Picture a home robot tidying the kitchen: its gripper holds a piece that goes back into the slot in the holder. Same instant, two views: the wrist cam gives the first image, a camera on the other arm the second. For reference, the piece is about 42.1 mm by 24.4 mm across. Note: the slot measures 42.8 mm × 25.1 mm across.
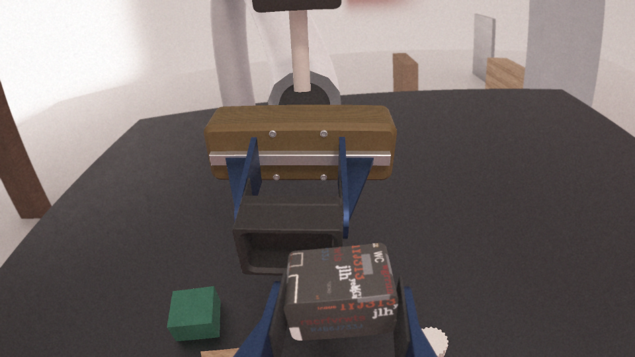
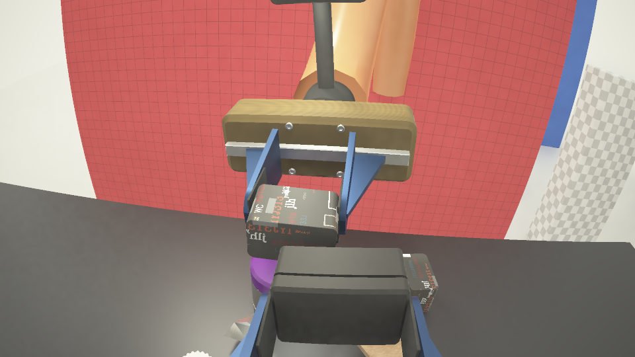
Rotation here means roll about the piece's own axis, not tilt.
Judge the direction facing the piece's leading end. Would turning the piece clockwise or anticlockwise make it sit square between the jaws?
Anticlockwise
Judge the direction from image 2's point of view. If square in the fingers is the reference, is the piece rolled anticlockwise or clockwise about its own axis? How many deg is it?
6° clockwise
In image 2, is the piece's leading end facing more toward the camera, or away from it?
Toward
